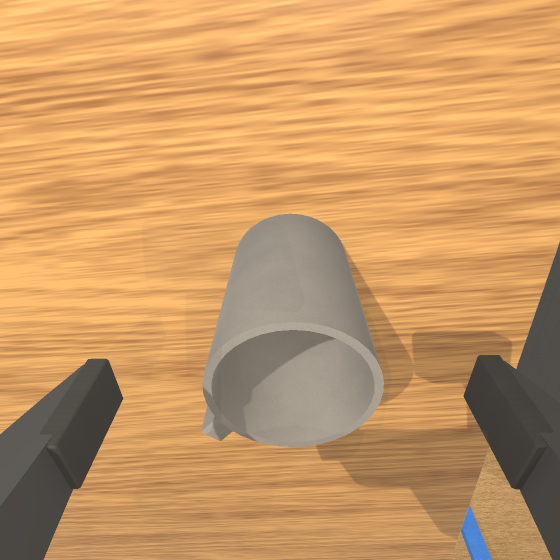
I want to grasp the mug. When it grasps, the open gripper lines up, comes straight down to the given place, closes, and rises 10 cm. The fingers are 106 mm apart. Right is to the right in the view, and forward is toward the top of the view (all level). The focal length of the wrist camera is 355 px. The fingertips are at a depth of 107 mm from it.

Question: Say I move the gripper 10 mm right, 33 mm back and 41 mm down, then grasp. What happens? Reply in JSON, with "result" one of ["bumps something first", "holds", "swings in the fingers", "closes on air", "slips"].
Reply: {"result": "holds"}

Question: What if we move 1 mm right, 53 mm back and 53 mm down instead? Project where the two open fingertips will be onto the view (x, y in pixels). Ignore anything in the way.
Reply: (185, 373) and (395, 371)
